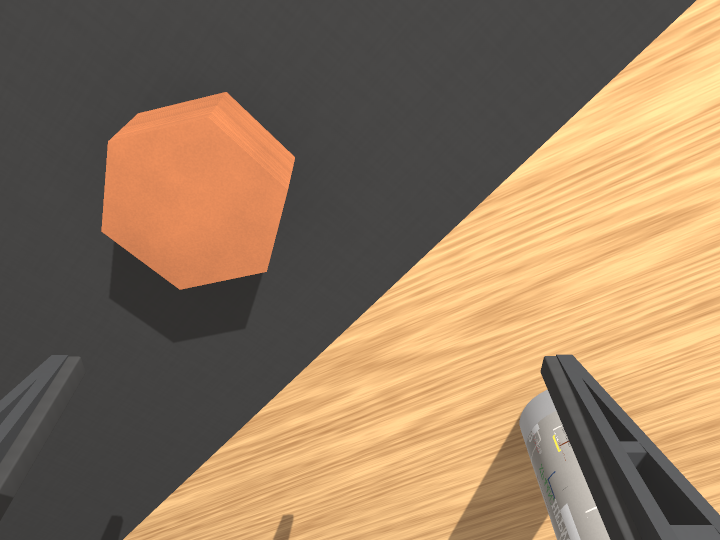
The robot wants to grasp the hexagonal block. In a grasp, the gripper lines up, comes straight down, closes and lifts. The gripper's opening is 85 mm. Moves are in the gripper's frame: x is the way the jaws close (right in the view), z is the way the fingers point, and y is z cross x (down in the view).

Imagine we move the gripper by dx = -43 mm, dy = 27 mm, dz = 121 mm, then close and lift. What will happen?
It's held firmly, and lifts cleanly.

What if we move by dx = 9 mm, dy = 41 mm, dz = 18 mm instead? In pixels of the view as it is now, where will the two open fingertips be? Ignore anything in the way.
(190, 440) and (527, 439)

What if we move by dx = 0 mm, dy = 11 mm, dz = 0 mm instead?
(97, 405) and (531, 403)

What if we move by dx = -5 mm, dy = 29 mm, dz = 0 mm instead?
(96, 468) and (495, 466)

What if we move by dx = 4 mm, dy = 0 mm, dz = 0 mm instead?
(107, 363) and (563, 363)

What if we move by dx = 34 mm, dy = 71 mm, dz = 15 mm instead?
(292, 521) and (598, 519)

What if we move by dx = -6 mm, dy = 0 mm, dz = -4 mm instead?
(38, 380) and (513, 379)
